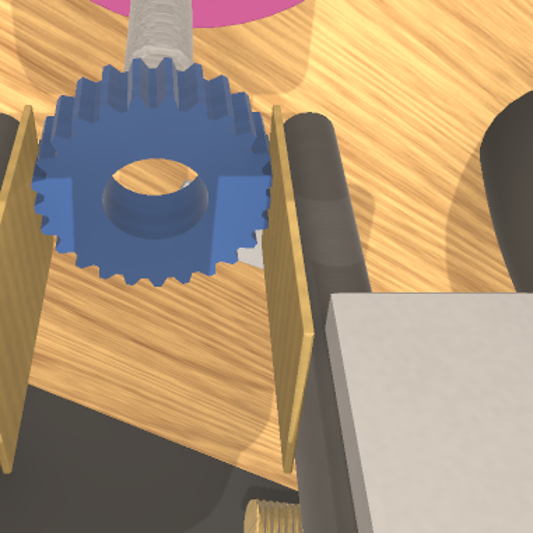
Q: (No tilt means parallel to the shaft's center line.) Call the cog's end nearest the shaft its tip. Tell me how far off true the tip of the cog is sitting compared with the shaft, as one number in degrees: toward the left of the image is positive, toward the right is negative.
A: 2°
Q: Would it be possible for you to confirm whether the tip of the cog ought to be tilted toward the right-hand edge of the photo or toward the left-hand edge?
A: It ought to be tilted toward the right-hand edge.
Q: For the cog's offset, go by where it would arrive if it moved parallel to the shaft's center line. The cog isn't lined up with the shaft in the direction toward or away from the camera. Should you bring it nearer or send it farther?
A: Nearer
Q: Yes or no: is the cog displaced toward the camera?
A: No
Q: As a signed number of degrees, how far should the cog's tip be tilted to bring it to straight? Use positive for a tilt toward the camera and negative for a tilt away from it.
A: +2°
